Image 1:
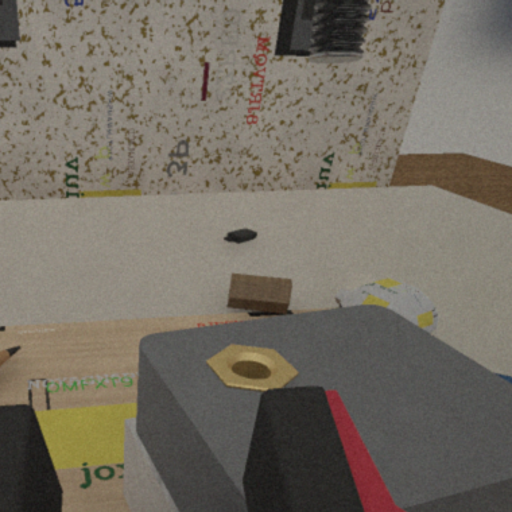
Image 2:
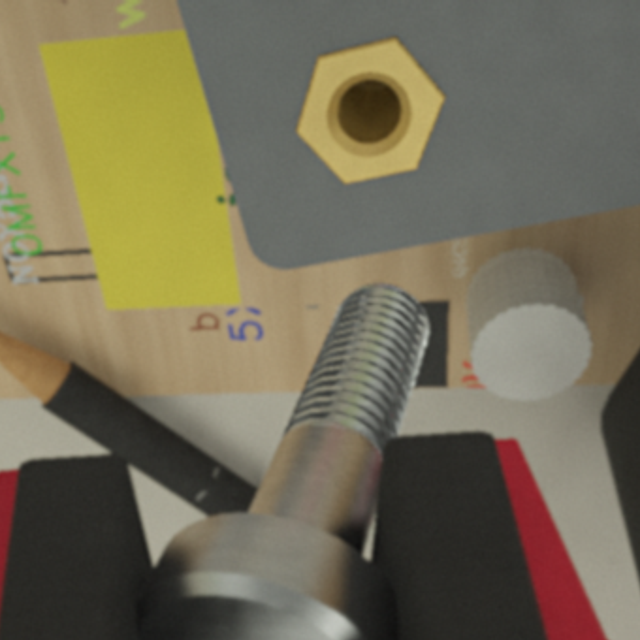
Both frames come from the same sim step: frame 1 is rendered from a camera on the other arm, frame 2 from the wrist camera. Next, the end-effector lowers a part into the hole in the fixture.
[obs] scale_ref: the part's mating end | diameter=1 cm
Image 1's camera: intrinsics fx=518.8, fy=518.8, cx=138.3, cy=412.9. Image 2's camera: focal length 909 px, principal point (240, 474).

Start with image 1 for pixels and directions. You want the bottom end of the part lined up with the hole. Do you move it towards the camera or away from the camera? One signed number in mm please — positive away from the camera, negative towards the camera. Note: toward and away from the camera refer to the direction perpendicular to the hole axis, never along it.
+2.0
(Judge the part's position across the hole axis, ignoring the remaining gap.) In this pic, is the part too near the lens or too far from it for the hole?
Too near
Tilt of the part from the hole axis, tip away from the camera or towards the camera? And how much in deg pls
towards, 9 degrees
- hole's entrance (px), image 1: (252, 365)
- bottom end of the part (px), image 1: (334, 60)
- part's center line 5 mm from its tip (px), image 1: (339, 26)
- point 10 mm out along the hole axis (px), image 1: (258, 331)
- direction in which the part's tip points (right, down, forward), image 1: [0.00, 0.89, 0.46]
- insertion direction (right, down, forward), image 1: [-0.03, 0.80, 0.60]
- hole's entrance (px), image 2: (368, 115)
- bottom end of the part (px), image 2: (382, 323)
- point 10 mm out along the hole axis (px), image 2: (366, 139)
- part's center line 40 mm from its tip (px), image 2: (276, 612)
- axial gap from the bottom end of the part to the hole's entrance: 67.7 mm
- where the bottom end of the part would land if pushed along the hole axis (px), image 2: (391, 96)
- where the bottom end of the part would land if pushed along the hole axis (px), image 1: (267, 371)
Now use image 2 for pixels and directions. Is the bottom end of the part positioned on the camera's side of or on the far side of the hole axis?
camera's side
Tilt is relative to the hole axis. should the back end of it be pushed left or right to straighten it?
right
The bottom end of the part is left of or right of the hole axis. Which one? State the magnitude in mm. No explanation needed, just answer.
right, 3.4 mm
